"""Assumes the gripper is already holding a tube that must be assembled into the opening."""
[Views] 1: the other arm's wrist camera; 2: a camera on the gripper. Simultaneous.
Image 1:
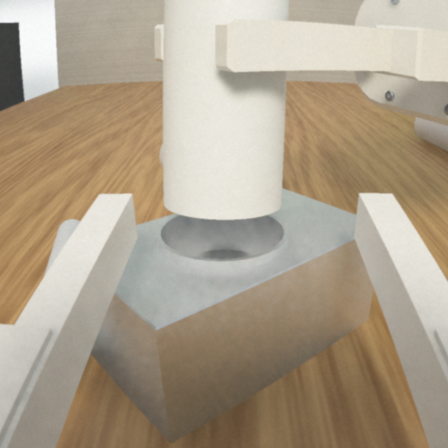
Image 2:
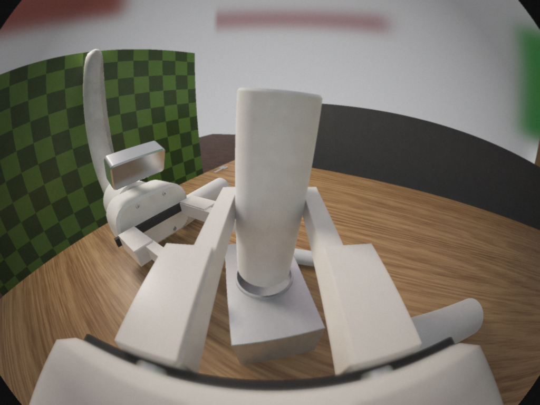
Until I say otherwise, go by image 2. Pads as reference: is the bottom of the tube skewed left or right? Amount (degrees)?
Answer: left, 4.9 deg
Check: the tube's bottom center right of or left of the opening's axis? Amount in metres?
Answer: 0.000 m
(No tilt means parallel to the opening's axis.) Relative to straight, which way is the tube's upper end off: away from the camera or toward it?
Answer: Its upper end is off toward the camera.
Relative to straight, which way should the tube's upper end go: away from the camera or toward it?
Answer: Its upper end should go away from the camera.
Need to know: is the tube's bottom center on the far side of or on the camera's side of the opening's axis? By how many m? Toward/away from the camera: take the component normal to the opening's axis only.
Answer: 0.000 m
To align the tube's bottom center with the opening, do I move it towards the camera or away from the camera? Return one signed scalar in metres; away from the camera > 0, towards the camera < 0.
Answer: 0.000
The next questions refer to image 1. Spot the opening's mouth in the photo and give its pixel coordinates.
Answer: (222, 230)
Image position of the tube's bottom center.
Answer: (222, 202)
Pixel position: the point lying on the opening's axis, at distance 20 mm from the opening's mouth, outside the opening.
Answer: (221, 171)
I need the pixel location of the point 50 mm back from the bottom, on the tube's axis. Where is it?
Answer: (225, 43)
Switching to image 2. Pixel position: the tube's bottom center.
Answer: (263, 265)
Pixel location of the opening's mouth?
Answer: (264, 273)
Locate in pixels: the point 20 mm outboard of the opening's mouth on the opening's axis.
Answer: (263, 254)
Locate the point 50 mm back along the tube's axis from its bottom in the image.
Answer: (269, 206)
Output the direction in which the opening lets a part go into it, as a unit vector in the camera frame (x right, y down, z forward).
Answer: [0.01, 0.88, 0.47]
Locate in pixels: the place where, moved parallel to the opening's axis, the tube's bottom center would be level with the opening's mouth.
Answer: (264, 274)
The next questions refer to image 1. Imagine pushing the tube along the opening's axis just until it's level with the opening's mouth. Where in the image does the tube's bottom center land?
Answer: (222, 229)
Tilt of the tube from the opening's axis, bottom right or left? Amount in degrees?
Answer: left, 1.2 deg
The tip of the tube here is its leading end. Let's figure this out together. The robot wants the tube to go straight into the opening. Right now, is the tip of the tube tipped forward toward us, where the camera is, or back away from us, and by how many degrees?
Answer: Forward toward us, 6.2 degrees.
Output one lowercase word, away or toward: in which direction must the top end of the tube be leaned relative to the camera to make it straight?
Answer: toward
